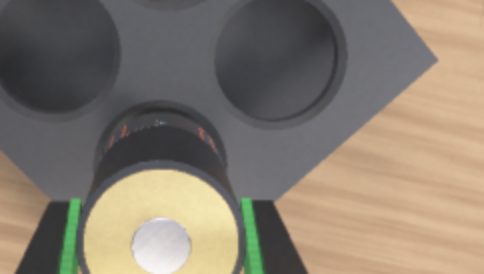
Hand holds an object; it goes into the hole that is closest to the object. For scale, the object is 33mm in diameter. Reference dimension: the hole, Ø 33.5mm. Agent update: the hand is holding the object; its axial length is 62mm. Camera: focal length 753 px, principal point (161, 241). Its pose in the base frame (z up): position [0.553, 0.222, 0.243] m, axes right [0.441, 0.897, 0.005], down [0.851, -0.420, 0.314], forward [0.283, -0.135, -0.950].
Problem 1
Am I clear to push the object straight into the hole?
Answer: Yes. It's lined up and straight, so guide it straight in.
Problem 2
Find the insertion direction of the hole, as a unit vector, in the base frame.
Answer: [0.00, 0.00, -1.00]
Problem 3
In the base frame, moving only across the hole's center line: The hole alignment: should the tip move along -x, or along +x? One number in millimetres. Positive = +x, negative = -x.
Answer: 0.0
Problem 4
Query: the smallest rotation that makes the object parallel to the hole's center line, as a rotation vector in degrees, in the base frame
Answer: [0, 0, 0]
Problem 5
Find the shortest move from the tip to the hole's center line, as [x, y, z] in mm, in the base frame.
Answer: [0.0, -0.1, 0.0]
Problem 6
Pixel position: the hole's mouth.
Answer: (160, 167)
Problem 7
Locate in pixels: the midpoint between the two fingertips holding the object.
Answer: (160, 213)
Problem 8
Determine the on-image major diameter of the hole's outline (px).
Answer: 120 px
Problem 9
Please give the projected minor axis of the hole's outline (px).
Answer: 117 px
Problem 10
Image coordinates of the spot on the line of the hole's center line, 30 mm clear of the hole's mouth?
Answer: (160, 195)
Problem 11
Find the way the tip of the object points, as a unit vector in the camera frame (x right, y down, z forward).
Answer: [0.00, -0.31, 0.95]
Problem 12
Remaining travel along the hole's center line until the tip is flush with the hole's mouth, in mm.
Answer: Hard to tell when looking along the axis: about 0 to 13 mm. A look from the side would settle it.
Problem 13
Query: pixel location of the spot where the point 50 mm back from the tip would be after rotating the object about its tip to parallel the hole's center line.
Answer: (161, 229)
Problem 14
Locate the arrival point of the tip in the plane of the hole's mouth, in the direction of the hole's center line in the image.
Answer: (160, 167)
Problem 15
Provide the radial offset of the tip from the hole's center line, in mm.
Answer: 0.1 mm
